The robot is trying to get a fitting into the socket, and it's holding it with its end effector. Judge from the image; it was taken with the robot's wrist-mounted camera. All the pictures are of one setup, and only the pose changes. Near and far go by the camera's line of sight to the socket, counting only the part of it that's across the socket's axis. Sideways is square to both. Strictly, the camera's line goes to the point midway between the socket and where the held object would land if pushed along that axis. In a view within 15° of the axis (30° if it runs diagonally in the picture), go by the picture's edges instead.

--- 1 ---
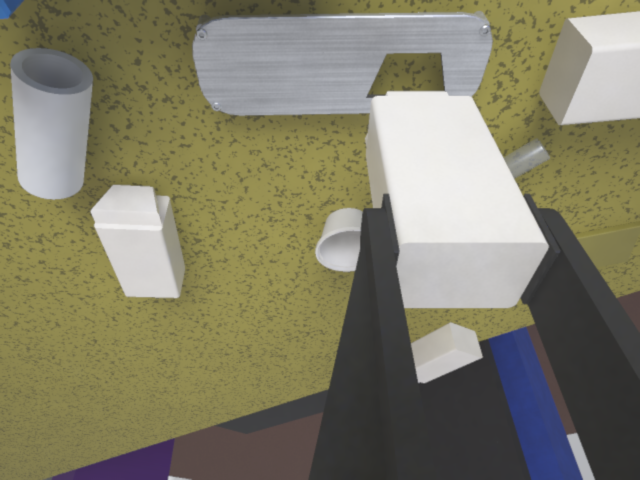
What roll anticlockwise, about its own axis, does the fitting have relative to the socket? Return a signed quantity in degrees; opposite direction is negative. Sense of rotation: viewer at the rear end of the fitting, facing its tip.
0
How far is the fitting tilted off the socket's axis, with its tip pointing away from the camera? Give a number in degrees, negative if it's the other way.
5
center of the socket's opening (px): (409, 76)
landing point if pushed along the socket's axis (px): (400, 74)
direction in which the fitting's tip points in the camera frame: [0.00, -0.72, 0.69]

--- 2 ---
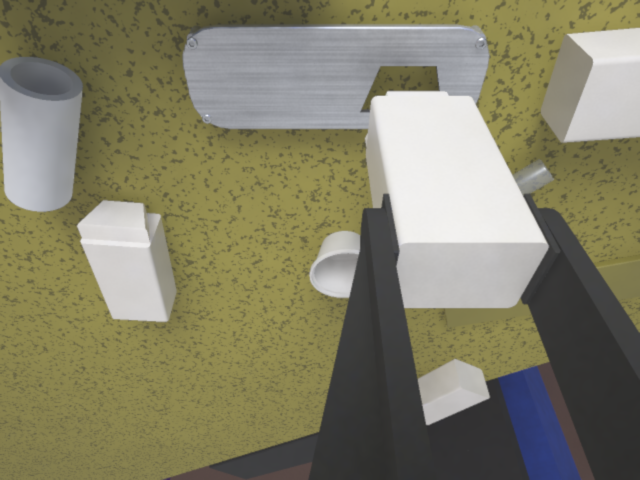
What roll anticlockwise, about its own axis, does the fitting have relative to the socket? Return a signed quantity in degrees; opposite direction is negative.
0
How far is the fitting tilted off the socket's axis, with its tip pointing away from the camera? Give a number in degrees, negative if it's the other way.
0
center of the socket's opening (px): (404, 90)
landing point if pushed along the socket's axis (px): (404, 90)
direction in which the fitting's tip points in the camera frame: [0.00, -0.72, 0.69]

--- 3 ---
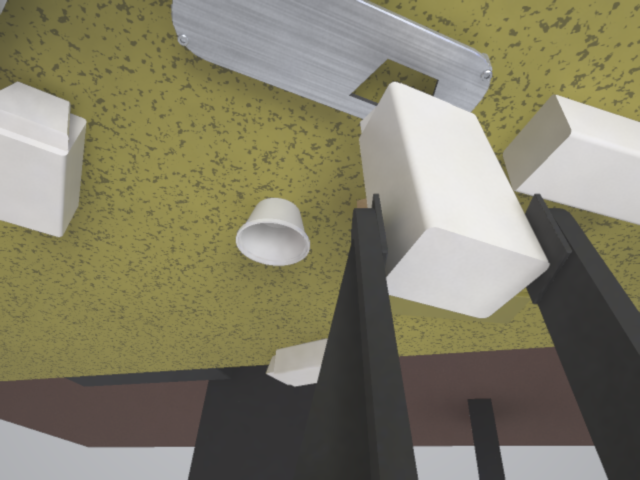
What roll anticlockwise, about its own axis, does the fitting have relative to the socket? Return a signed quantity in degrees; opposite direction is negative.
-1
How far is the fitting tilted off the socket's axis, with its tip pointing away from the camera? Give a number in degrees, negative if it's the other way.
6
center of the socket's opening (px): (400, 90)
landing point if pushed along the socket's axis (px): (409, 94)
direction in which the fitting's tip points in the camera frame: [0.00, -0.72, 0.69]

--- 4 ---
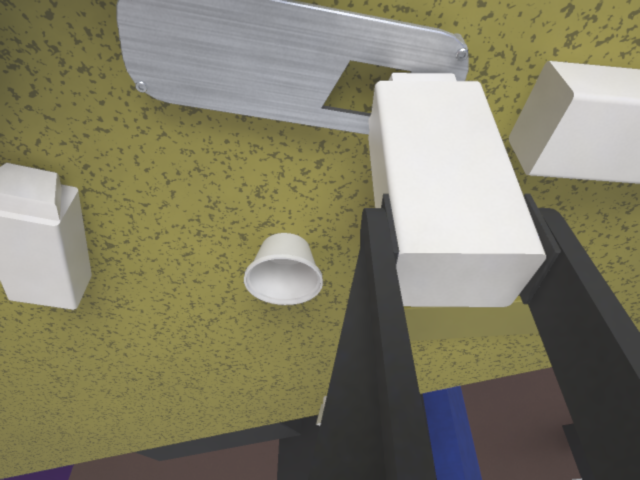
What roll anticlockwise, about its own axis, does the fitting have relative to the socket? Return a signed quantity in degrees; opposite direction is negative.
10
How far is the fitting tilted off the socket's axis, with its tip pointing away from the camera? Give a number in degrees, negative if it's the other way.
-5
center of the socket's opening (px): (373, 91)
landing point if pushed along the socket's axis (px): (416, 94)
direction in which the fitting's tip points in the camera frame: [0.01, -0.80, 0.60]

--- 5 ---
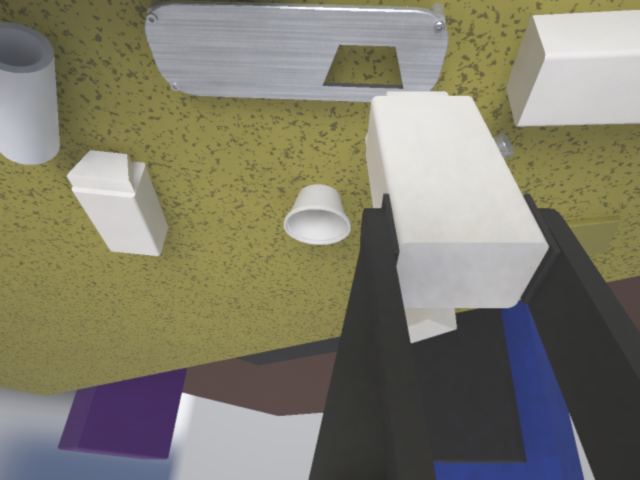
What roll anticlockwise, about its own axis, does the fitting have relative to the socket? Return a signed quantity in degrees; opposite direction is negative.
0
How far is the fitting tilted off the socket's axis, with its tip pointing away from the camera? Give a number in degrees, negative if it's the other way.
12
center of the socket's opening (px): (364, 67)
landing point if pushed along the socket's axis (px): (408, 67)
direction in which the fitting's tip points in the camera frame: [0.00, -0.72, 0.69]

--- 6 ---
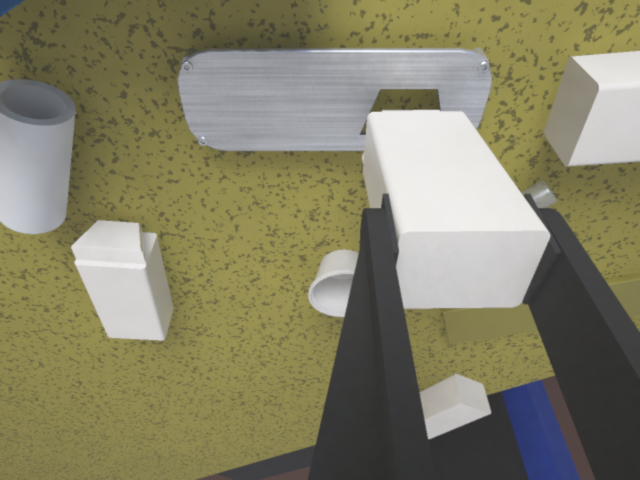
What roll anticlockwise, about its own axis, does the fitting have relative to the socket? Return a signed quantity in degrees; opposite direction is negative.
0
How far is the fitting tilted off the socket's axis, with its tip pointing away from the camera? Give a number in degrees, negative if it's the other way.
6
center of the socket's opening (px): (405, 113)
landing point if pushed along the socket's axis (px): (403, 120)
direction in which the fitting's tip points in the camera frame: [-0.01, -0.63, 0.78]

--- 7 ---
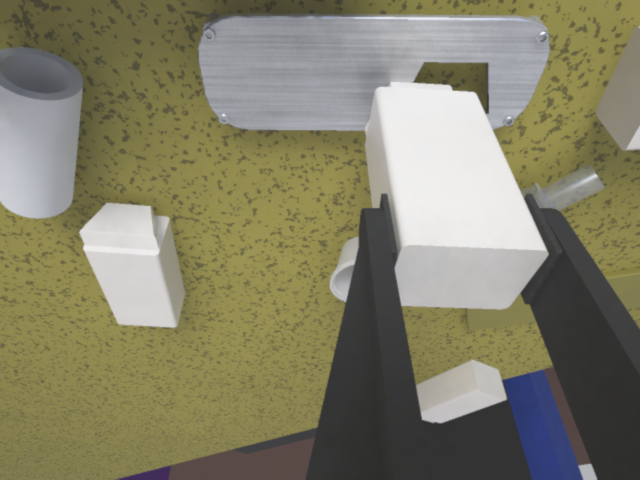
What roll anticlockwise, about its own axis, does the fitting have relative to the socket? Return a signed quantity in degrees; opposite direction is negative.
-3
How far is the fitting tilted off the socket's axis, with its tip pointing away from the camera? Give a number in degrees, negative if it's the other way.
0
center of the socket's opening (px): (449, 89)
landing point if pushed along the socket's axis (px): (413, 105)
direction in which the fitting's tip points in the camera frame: [0.00, -0.76, 0.65]

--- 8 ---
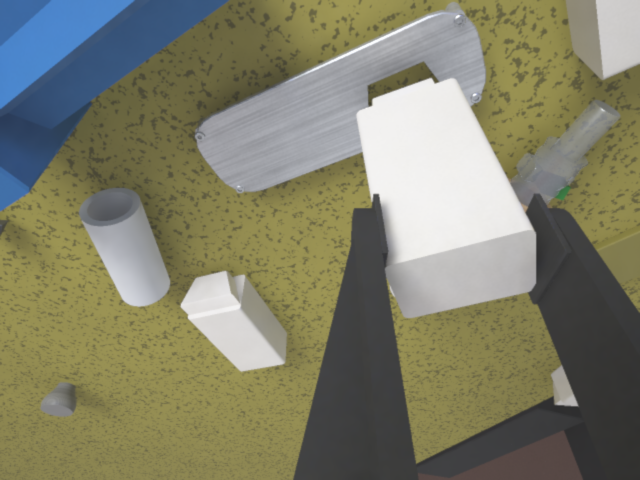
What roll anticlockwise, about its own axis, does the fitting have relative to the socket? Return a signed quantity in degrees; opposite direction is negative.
-4
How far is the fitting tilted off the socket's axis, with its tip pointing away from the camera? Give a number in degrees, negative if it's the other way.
-2
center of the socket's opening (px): (402, 96)
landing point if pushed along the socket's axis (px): (402, 95)
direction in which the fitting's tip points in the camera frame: [-0.03, -0.74, 0.67]
